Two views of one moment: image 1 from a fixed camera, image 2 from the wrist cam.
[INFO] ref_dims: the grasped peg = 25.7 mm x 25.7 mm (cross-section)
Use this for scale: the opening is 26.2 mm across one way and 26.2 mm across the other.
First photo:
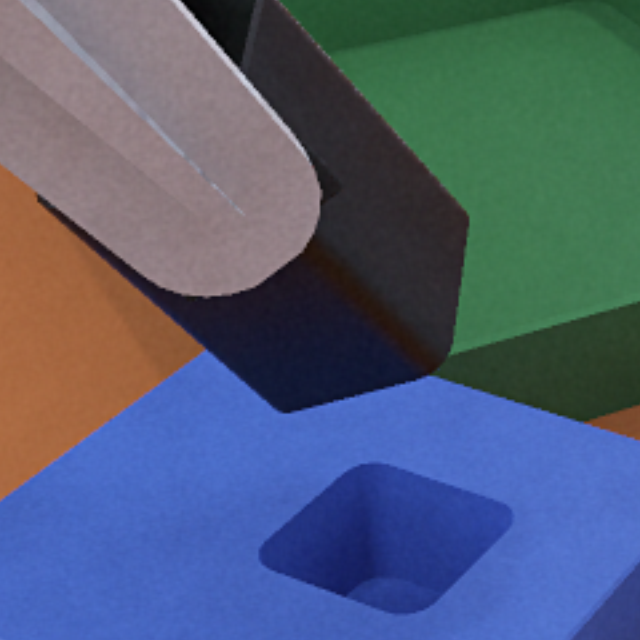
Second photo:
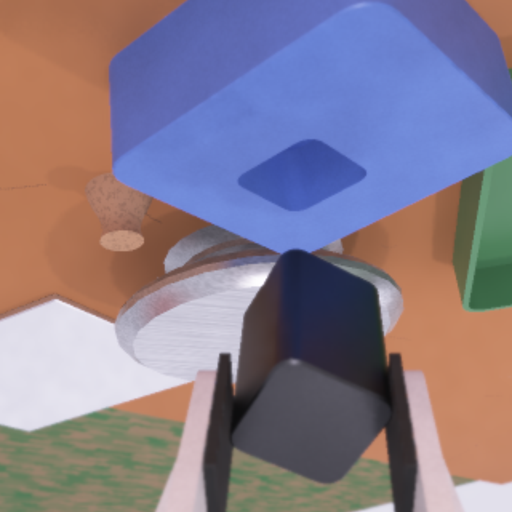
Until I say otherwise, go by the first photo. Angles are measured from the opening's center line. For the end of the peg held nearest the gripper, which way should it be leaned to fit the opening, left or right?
right
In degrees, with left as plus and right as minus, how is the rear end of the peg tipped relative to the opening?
+30.0°
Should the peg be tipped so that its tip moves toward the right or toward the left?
Its tip should move toward the left.
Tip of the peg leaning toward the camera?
No
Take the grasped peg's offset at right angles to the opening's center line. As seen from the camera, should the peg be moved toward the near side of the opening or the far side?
far
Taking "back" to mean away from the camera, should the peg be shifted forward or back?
back
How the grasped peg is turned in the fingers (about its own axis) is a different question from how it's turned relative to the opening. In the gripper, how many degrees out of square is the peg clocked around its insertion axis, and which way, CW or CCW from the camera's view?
29.3° CW
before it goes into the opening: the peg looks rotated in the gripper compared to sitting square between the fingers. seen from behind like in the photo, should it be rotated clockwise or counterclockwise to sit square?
counterclockwise
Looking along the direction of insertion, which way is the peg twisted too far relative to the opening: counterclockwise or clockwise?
counterclockwise
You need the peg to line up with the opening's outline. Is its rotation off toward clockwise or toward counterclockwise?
It's off toward counterclockwise.
